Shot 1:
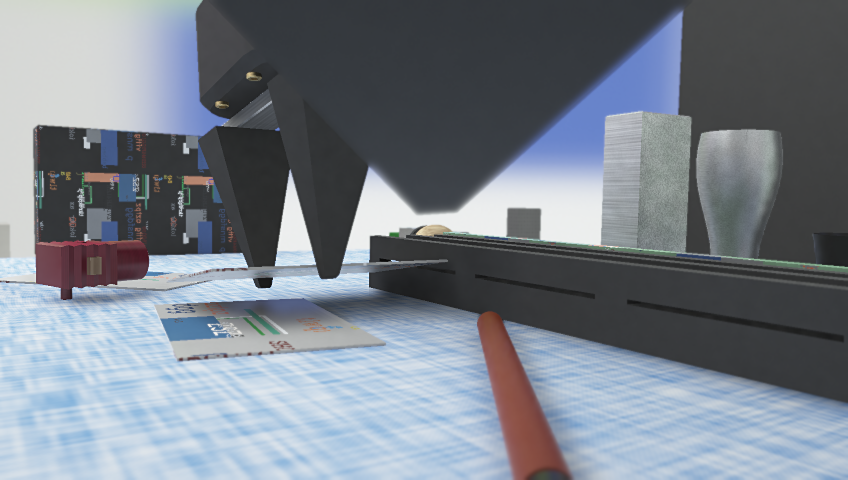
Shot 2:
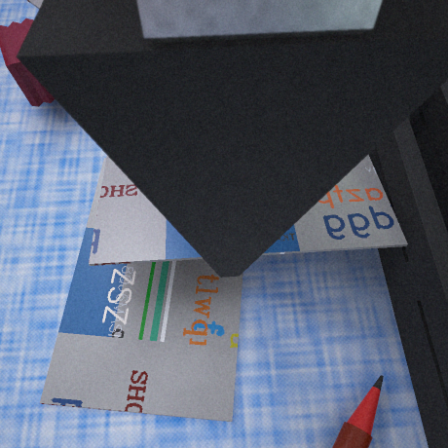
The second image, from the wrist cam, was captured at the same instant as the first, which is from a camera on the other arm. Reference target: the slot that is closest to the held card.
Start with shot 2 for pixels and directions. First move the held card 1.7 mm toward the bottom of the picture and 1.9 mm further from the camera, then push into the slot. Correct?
Not yet. That move goes the wrong way. Roll the held card 9.9° clockwise, as seen from its tail end. Shift the held card 1.7 mm toward the bottom of the picture and 1.9 mm nearer to the camera. Then push it straight in.

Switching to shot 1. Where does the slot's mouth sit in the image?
(414, 265)

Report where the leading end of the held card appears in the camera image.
(407, 266)

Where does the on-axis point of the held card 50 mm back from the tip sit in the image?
(289, 271)

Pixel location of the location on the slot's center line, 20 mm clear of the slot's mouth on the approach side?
(370, 267)

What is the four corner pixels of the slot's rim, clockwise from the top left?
(380, 258), (454, 270), (454, 274), (380, 261)

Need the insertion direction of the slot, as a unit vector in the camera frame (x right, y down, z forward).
[0.83, -0.02, 0.56]

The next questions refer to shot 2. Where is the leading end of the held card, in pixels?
(377, 176)

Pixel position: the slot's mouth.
(384, 181)

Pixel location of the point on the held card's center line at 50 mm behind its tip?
(218, 185)

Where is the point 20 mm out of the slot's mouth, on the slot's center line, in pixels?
(320, 185)

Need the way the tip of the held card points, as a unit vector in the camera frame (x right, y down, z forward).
[1.00, -0.06, 0.03]

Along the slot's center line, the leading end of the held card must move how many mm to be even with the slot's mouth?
1.4 mm

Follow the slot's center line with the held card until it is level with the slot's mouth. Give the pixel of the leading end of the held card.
(382, 176)

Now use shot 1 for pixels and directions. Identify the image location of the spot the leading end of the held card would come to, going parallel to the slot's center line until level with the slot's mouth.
(410, 266)
